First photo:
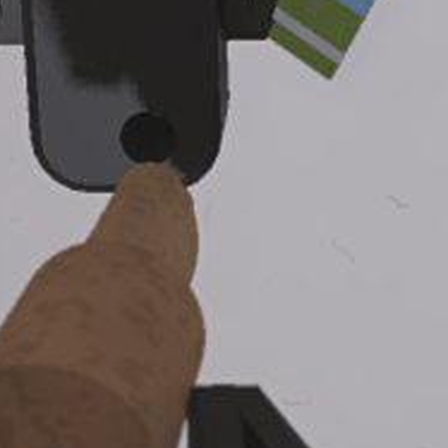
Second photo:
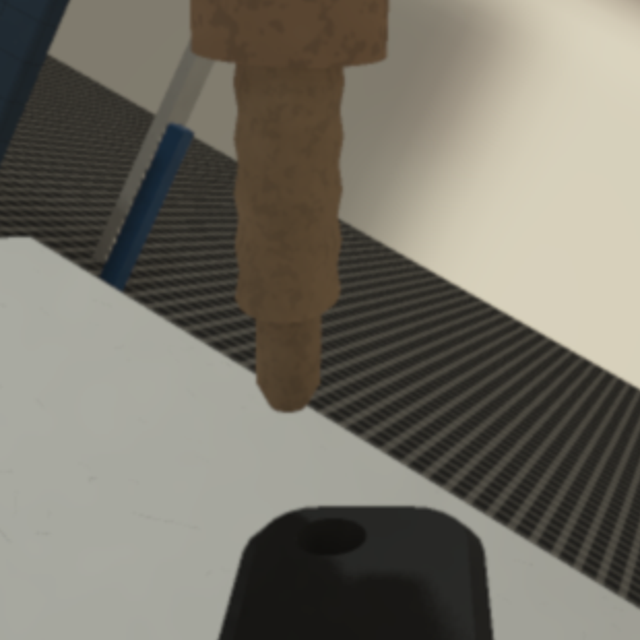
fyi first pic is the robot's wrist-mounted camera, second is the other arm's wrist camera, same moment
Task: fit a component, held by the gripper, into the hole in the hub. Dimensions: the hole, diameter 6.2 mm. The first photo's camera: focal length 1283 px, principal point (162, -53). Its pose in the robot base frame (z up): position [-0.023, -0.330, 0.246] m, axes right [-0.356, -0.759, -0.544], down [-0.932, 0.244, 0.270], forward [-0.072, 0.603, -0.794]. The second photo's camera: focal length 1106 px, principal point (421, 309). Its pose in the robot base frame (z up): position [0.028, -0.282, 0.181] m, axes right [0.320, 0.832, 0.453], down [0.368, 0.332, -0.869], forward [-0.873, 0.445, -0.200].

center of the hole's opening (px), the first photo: (148, 138)
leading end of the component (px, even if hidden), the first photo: (170, 198)
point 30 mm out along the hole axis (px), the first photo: (105, 248)
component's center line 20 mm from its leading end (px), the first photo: (134, 279)
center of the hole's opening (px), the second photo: (331, 536)
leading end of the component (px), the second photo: (288, 404)
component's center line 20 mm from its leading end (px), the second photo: (289, 178)
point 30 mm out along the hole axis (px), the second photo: (320, 203)
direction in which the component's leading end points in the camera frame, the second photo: [-0.05, 0.93, 0.36]
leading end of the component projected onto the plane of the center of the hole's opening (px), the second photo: (293, 521)
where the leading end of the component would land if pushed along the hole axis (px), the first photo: (181, 159)
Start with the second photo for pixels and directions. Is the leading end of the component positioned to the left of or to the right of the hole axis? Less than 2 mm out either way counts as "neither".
left
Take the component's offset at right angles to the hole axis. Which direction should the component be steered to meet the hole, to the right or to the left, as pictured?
It should be steered to the right.
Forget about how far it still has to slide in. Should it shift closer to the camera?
Yes
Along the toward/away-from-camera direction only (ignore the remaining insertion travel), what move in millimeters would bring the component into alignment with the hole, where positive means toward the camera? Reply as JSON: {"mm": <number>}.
{"mm": 2.8}
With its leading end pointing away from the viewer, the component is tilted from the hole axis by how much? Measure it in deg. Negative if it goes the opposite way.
+1
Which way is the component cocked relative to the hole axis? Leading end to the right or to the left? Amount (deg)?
3 degrees left
